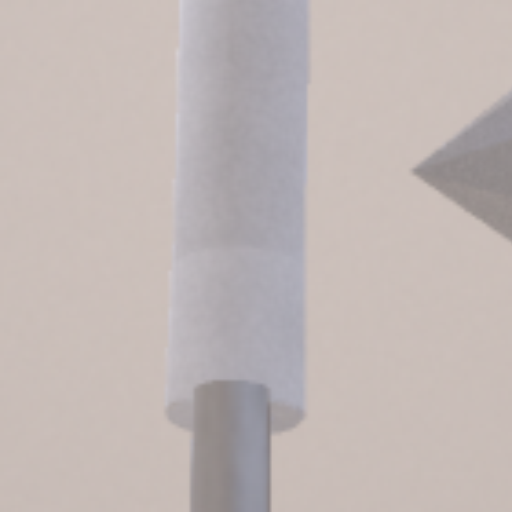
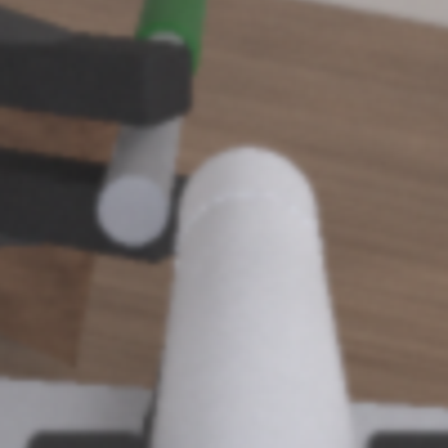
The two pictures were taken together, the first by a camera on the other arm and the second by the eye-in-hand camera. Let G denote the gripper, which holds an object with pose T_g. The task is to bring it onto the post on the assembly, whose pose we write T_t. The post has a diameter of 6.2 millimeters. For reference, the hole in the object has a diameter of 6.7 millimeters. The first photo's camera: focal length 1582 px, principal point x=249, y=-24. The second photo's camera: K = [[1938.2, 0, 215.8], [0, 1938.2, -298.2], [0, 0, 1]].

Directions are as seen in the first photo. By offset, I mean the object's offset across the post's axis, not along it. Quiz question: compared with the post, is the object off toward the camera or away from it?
Away from it
